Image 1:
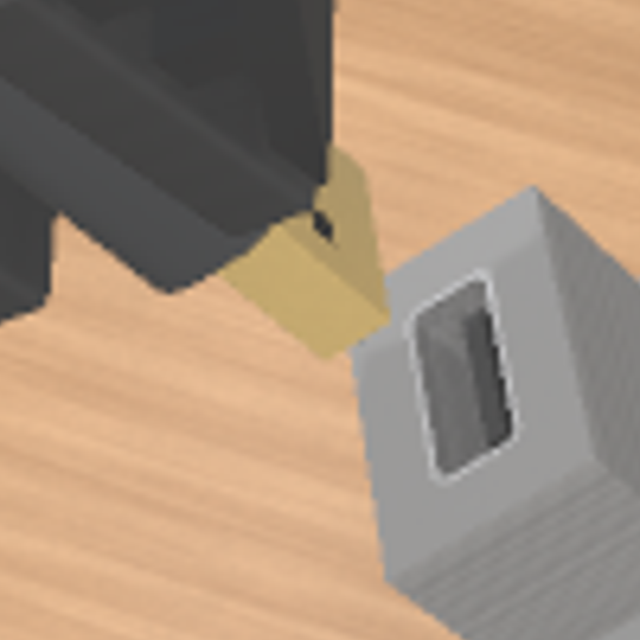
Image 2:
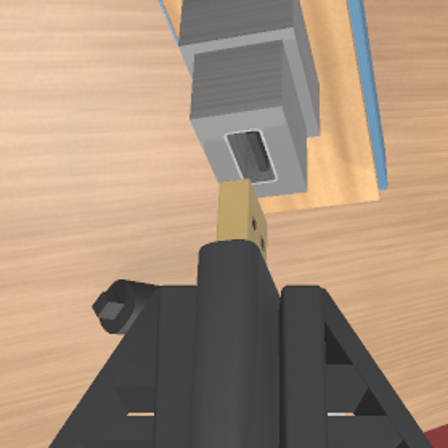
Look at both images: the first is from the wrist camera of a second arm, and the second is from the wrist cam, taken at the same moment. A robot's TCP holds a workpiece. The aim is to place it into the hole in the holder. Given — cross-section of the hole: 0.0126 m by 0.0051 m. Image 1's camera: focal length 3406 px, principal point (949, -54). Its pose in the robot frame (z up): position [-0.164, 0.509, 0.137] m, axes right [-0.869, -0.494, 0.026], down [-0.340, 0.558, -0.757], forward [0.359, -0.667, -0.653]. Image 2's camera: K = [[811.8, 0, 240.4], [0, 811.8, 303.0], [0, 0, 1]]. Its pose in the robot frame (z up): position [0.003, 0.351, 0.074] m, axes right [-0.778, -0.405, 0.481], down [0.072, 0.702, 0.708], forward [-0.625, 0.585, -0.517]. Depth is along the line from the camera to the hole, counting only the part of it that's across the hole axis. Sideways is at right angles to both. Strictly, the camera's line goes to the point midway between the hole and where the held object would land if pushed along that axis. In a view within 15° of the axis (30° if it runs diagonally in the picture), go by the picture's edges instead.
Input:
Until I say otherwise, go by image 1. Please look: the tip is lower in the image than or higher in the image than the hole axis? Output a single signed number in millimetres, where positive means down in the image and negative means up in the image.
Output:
-0.5
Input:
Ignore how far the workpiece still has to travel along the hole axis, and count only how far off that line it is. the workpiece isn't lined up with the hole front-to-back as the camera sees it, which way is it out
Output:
back, away from the camera
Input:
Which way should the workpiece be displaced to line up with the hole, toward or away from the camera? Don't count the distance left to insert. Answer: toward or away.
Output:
toward
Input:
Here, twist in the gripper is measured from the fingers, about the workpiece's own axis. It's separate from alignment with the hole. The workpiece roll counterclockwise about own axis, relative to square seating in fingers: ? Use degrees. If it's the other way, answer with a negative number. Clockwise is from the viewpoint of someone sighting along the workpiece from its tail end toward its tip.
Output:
14
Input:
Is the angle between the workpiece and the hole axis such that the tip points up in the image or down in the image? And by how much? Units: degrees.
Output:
0 degrees
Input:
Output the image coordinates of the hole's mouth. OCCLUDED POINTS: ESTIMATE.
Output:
(462, 375)
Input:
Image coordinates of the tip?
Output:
(347, 265)
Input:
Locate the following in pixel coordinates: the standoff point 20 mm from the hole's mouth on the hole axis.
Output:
(240, 188)
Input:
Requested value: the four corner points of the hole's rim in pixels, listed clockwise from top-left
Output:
(411, 317), (483, 273), (516, 436), (439, 482)
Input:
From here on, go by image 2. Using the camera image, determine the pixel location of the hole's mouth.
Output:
(251, 158)
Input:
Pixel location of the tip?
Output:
(244, 202)
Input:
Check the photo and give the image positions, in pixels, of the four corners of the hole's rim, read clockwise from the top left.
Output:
(225, 134), (258, 129), (276, 179), (245, 183)
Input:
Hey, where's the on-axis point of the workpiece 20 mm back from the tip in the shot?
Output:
(239, 323)
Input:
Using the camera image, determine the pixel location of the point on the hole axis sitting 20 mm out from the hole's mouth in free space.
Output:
(248, 268)
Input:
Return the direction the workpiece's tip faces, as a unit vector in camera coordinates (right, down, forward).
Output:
[0.03, -0.88, 0.47]
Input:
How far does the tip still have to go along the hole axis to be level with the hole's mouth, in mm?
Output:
9.8 mm
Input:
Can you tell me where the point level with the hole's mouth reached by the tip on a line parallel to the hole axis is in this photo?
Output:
(246, 150)
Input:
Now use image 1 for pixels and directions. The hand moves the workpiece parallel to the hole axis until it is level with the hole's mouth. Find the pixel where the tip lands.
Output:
(450, 353)
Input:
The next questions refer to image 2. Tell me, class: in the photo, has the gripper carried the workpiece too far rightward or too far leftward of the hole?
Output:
It has carried it too far leftward.
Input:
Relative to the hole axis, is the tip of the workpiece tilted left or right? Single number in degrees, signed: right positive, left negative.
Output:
0
